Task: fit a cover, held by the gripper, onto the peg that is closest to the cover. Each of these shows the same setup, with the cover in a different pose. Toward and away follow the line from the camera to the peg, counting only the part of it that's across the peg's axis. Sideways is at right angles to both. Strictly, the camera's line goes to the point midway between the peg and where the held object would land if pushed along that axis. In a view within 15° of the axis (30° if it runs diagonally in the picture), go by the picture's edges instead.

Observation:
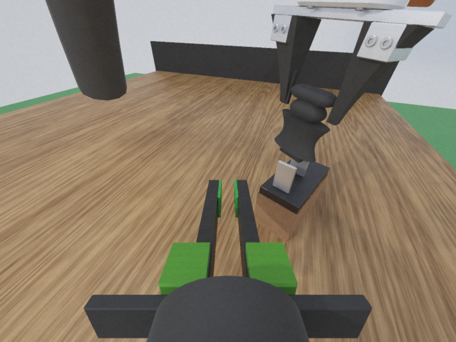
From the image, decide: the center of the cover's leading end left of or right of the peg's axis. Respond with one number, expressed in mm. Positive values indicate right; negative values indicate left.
1.4
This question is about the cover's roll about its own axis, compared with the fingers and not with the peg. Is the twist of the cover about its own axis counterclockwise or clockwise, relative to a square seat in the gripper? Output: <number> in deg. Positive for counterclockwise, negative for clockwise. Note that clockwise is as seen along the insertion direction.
-1.7
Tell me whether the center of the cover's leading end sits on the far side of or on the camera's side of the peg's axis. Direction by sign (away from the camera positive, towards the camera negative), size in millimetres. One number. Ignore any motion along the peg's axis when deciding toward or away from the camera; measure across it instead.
1.5
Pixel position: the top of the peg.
(287, 164)
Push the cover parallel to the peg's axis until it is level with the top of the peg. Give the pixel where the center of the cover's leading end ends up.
(288, 163)

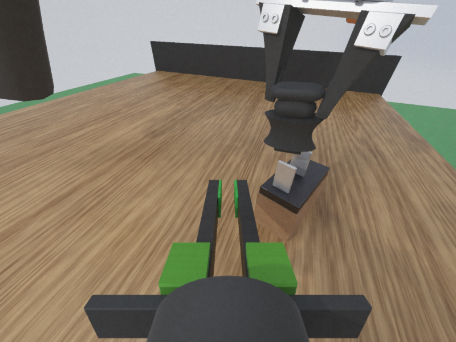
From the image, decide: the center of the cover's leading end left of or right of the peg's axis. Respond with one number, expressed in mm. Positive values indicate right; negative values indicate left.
-3.6
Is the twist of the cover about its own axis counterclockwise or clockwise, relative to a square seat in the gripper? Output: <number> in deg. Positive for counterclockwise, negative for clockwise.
17.4
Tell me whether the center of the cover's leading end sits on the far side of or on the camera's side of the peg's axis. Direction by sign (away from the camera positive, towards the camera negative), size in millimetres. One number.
1.4
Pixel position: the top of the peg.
(287, 164)
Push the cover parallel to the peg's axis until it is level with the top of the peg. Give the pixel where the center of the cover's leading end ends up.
(284, 162)

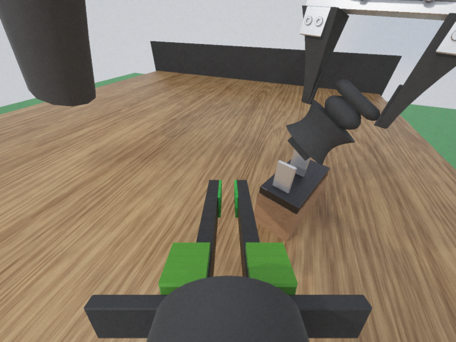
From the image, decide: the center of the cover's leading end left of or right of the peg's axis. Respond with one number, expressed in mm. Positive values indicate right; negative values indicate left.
5.9
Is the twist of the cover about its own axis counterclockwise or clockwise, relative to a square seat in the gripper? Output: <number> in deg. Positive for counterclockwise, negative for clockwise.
2.9
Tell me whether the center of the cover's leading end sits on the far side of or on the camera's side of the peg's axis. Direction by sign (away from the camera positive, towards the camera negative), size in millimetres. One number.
-2.5
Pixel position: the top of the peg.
(287, 164)
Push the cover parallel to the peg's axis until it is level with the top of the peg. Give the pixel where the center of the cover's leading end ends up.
(292, 166)

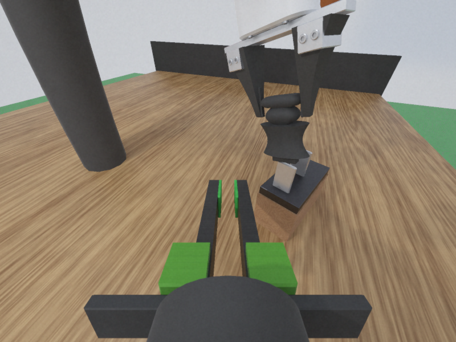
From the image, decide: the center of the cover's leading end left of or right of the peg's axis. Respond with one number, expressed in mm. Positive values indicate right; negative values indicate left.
-3.0
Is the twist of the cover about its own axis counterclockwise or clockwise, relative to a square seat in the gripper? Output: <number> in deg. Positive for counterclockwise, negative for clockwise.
3.2
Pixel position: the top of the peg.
(287, 164)
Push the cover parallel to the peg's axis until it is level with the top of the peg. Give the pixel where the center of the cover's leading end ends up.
(284, 164)

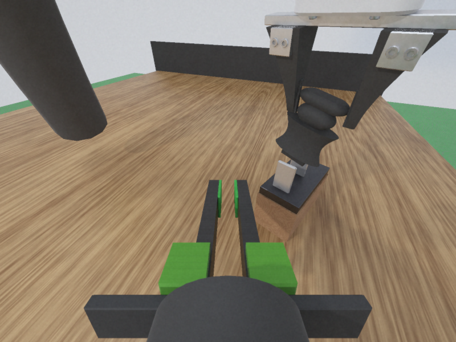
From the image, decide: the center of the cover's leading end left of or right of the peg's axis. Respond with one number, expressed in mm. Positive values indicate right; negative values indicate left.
4.1
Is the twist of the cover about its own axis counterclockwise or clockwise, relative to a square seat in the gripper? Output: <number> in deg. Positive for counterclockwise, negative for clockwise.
-3.3
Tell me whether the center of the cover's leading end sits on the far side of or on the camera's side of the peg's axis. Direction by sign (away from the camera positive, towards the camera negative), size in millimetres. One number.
-0.4
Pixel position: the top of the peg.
(287, 164)
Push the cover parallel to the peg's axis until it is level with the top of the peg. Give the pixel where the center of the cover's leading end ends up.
(291, 165)
